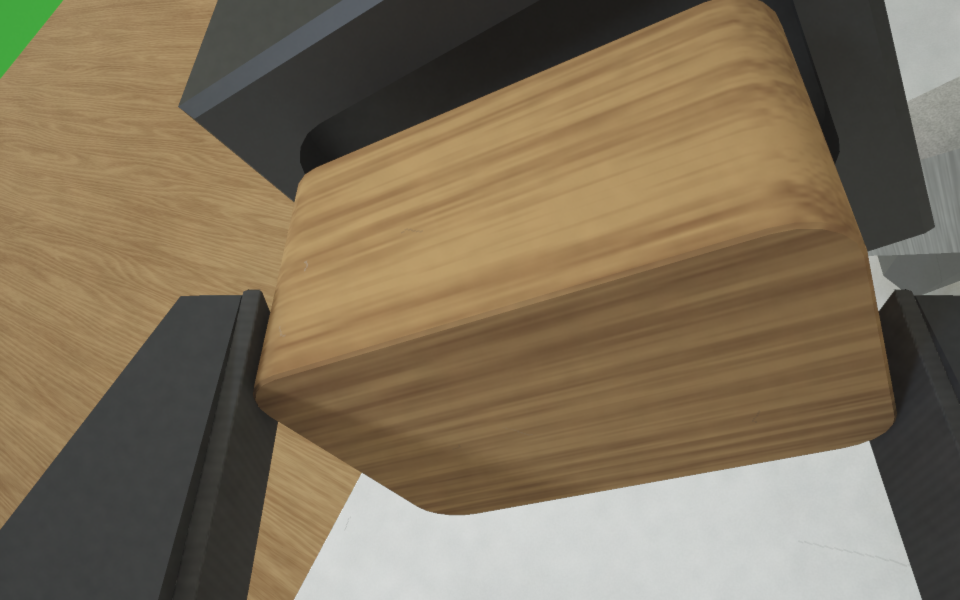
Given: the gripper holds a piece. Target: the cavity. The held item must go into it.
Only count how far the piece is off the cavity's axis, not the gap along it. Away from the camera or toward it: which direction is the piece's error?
Toward the camera.
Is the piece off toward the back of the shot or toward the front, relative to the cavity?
Toward the front
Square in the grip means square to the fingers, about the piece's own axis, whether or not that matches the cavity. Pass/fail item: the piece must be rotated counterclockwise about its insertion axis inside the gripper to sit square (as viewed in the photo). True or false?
False
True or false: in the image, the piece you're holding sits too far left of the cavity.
True
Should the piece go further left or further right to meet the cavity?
right
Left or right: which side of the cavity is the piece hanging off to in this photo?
left
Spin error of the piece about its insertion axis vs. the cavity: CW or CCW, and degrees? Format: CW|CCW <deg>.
CW 4.5
